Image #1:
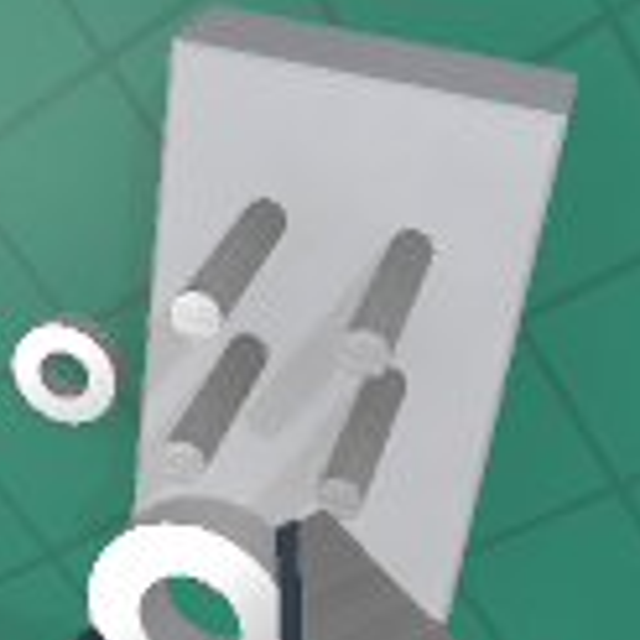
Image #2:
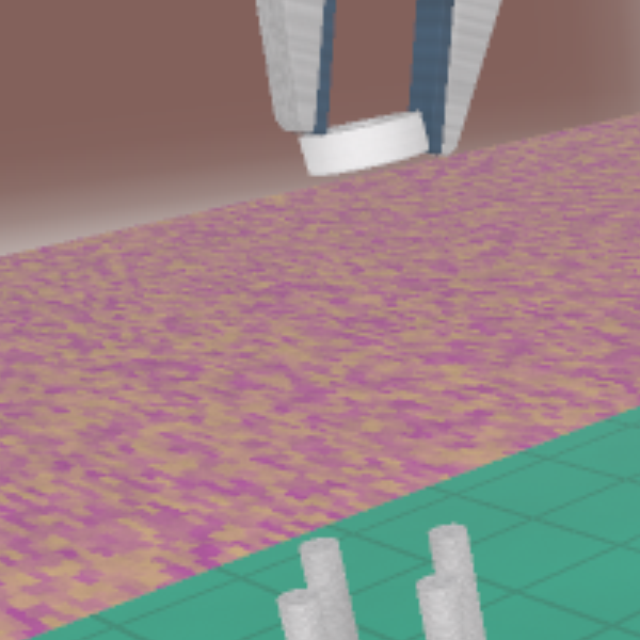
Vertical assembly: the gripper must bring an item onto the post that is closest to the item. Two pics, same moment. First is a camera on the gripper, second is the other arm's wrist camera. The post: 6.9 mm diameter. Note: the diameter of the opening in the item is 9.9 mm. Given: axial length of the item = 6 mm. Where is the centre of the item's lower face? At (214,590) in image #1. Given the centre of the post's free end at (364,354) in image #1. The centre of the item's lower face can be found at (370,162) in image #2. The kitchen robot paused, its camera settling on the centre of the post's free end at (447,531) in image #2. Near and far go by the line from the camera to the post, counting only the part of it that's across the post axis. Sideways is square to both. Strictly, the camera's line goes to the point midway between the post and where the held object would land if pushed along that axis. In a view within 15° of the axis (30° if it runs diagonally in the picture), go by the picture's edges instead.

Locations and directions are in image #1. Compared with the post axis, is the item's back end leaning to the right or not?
No

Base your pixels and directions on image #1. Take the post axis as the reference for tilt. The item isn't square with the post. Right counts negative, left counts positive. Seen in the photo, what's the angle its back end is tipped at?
6°

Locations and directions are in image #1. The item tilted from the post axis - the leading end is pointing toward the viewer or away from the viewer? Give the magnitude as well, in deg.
Away, 1°

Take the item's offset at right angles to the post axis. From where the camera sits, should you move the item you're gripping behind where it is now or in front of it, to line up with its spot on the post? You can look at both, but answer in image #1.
Behind

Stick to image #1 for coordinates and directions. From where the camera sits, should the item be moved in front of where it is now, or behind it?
behind

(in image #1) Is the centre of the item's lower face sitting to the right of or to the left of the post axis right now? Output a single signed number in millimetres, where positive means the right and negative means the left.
-3.7
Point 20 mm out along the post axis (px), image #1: (332,424)
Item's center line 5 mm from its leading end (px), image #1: (193,617)
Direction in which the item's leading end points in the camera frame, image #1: [0.34, -0.45, 0.83]
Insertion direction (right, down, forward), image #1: [0.25, -0.52, 0.82]
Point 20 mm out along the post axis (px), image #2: (428,424)
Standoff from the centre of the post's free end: 63.7 mm
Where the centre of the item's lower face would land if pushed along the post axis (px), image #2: (435,523)
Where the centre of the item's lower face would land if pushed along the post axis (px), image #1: (350,316)
